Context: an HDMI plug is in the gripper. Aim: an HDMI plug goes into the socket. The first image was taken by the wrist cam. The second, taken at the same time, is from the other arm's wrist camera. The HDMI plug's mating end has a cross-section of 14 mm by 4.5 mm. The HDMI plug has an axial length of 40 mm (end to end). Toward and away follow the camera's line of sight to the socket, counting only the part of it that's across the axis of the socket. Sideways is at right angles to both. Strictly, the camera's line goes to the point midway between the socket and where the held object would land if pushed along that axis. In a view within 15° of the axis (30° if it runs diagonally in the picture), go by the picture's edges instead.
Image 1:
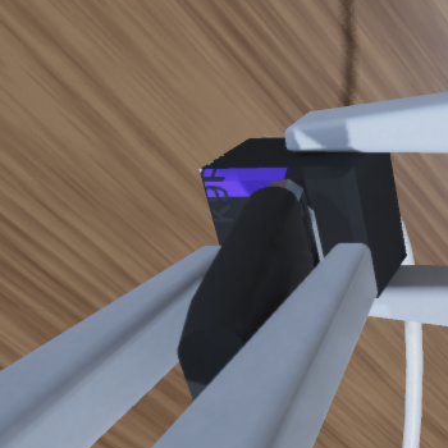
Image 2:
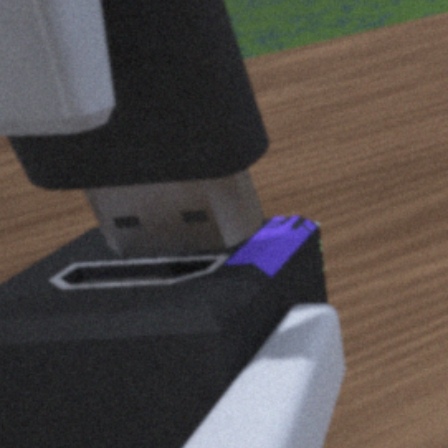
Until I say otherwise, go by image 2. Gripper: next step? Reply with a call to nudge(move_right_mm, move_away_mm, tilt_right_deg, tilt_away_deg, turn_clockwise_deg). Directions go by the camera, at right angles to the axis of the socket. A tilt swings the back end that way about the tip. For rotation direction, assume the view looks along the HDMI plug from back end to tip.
nudge(-4.6, 5.4, 11, 15, 0)
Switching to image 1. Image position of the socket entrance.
(301, 237)
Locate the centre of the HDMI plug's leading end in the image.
(295, 216)
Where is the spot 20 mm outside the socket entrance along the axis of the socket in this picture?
(229, 308)
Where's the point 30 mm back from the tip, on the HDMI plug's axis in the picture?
(248, 334)
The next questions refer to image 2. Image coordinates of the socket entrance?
(136, 272)
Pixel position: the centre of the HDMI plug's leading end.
(185, 238)
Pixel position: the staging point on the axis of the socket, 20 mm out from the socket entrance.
(105, 80)
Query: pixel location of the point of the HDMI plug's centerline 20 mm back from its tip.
(111, 60)
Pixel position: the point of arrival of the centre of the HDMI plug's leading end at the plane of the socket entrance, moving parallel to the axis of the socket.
(191, 279)
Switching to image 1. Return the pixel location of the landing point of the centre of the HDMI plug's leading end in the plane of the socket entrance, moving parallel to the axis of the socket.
(308, 203)
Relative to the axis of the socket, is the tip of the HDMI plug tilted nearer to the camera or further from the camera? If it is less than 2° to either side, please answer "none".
further
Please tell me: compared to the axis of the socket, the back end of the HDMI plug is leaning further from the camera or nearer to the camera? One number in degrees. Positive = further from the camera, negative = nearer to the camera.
-13
